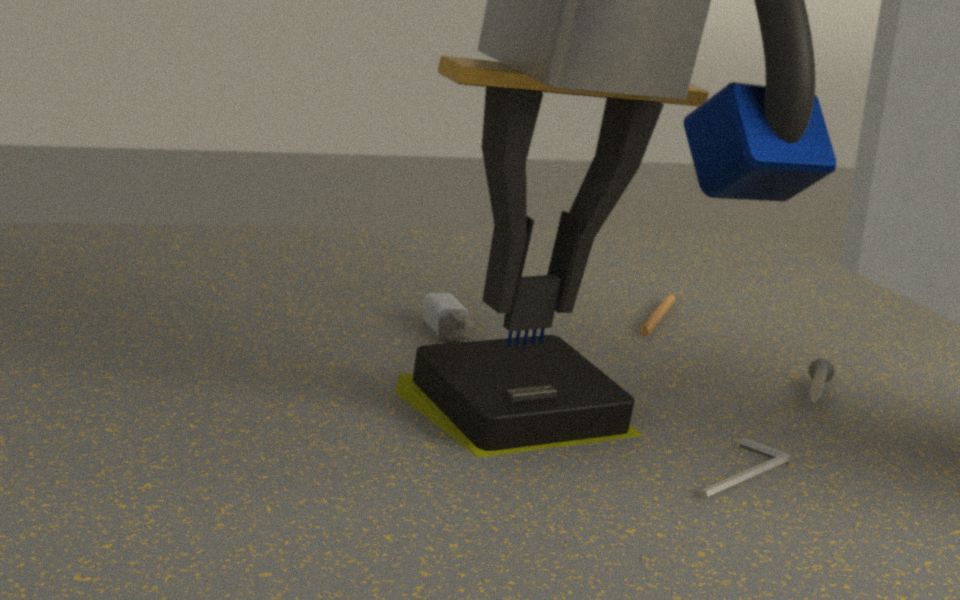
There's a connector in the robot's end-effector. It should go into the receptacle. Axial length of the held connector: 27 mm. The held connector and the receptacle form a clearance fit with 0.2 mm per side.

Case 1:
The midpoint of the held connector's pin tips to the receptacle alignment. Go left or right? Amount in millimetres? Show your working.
Tip at x=524, y=344, receptacle at x=532, y=389
Gap along the axis ≈ 16.2 mm
Pushed straight in, it lands at x=517, y=384
Its miss has a component of 14.9 px left
Scale that way ≈ 2.69 px/mm
Offset = 14.9 / 2.69 = 5.5 mm
So: 5.5 mm right
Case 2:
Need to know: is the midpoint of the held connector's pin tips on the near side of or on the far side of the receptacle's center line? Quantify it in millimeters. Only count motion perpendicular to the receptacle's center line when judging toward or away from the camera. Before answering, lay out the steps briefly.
Tip at x=524, y=344, receptacle at x=532, y=389
Gap along the axis ≈ 16.2 mm
Pushed straight in, it lands at x=517, y=384
Its miss has a component of 3.3 px to the far side
Scale that way ≈ 1.14 px/mm
Offset = 3.3 / 1.14 = 2.9 mm
So: 2.9 mm to the far side
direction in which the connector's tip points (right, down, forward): [-0.14, 0.92, 0.37]
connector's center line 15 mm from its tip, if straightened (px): x=530, y=307
